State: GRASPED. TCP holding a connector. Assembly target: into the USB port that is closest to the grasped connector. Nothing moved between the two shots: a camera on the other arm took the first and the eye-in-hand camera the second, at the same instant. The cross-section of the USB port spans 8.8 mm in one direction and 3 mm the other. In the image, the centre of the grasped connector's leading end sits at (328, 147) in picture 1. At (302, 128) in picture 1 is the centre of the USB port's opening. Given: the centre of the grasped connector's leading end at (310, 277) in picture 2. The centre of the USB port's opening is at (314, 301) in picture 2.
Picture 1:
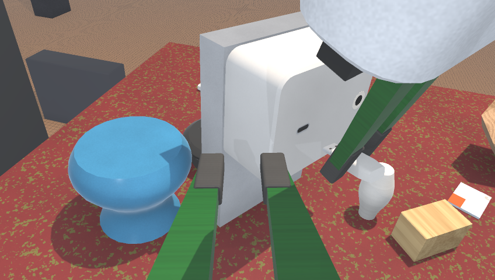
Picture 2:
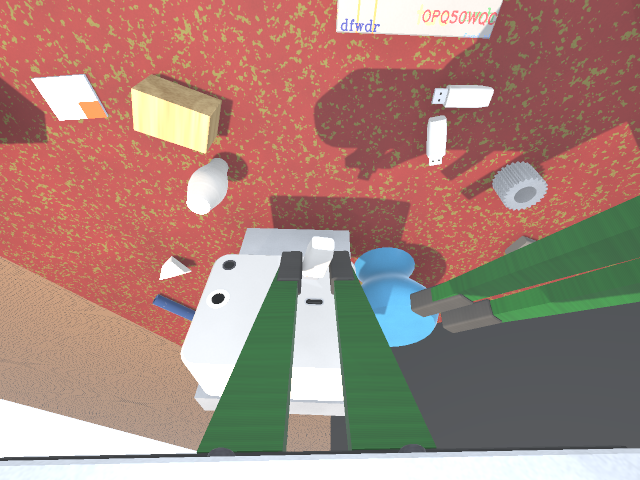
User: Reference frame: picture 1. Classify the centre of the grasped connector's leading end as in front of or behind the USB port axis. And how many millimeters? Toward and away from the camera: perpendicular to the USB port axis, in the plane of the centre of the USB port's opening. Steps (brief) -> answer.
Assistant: Picture 1: tip at (328, 147), USB port at (302, 128)
Picture 2: tip at (310, 277), USB port at (314, 301)
Let g be the gap along the axis, d the offset away from picture 1's camera, and s the offset downward in picture 1
s ≈ 1.1 mm
In picture 1 it looks 15.7 mm out along the axis: 0.87 g + 0.49 d = 15.7
In picture 2 it looks -1.7 mm across the axis (right is positive): -0.73 d + 0.68 s = -1.7
Solving: g = 16.2 mm, d = 3.4 mm
=> behind, 3.4 mm
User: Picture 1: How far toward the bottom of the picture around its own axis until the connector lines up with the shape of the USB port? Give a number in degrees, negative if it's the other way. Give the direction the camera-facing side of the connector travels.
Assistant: -3
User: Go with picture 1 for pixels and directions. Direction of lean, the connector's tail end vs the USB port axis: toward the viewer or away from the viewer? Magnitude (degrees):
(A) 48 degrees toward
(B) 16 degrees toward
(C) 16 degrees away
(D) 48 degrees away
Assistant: B
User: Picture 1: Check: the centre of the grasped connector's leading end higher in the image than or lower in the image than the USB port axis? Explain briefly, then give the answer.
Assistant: Tip at (328, 147), USB port at (302, 128)
Gap along the axis ≈ 16.1 mm
Pushed straight in, it lands at (304, 132)
Its miss has a component of 2.2 px toward the bottom of the picture
Scale that way ≈ 1.93 px/mm
Offset = 2.2 / 1.93 = 1.1 mm
=> lower
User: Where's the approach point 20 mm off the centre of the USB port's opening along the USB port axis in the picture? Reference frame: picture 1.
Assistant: (333, 147)
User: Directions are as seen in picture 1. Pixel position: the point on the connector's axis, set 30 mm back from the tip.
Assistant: (375, 173)
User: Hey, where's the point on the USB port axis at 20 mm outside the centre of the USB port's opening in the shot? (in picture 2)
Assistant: (313, 277)
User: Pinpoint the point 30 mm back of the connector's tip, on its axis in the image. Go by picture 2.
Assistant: (322, 244)
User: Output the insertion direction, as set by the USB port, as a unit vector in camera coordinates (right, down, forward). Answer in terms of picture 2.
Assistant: [0.00, 0.71, 0.70]
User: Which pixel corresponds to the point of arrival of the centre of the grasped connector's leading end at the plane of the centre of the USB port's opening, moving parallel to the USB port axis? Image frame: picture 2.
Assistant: (310, 296)
